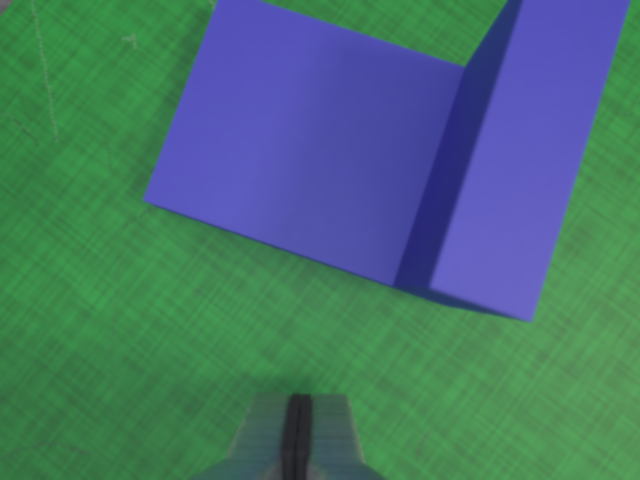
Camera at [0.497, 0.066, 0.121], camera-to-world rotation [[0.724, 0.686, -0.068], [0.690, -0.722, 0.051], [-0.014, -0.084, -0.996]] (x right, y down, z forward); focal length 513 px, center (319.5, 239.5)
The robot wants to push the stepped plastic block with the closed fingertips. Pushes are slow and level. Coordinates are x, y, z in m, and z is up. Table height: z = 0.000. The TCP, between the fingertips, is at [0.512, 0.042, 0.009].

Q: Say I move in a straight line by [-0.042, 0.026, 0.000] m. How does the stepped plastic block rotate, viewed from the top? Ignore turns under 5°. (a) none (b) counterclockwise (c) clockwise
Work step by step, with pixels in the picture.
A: The push goes from [301, 415] to [245, 193].
In the picture, it goes mostly up.
The center of mass is at [389, 155]. Projected to the push's height, it's at [386, 162].
The push's line passes left of the center of mass.
Pushing up, left of the center of mass, turns it clockwise.
Answer: c
